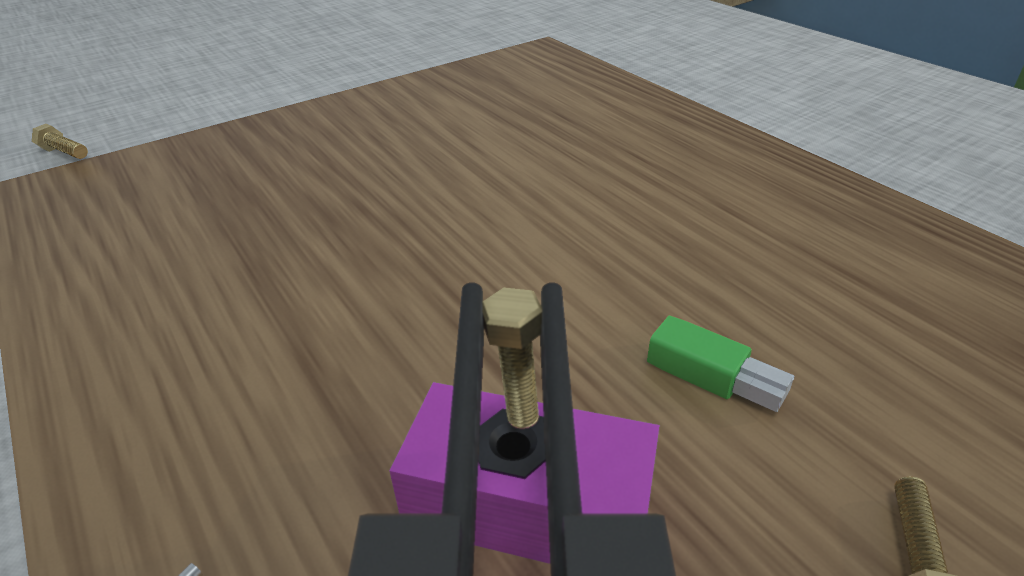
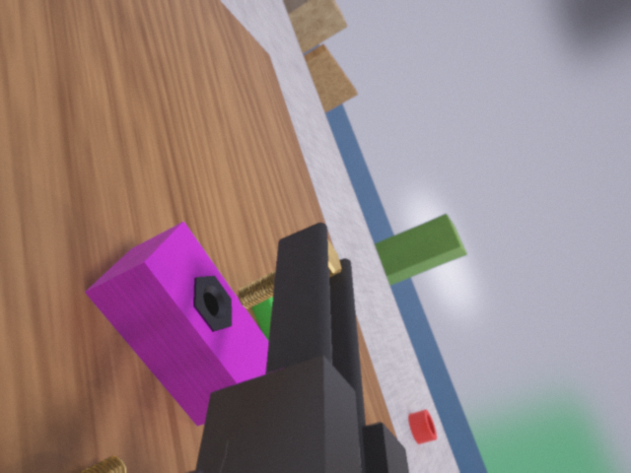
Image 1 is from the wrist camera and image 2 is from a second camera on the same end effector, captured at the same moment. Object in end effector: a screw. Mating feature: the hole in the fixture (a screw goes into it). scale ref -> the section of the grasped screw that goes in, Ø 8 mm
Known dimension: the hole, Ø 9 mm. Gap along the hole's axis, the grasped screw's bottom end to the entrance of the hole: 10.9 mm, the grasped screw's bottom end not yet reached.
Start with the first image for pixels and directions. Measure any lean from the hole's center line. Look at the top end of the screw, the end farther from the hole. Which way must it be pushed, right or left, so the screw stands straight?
Right

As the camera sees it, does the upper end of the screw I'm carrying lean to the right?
No

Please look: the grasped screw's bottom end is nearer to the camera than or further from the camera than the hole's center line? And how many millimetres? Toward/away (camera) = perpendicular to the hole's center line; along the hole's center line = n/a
1 mm nearer
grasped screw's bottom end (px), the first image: (523, 417)
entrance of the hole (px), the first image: (513, 440)
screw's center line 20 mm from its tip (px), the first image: (516, 359)
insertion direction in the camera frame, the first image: [0.03, 0.78, 0.63]
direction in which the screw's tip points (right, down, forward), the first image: [0.08, 0.79, 0.61]
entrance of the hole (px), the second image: (214, 302)
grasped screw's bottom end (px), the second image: (243, 298)
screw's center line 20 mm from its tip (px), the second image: (290, 275)
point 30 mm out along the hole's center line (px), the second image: (285, 271)
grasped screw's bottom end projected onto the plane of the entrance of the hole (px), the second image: (219, 309)
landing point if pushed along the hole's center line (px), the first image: (523, 444)
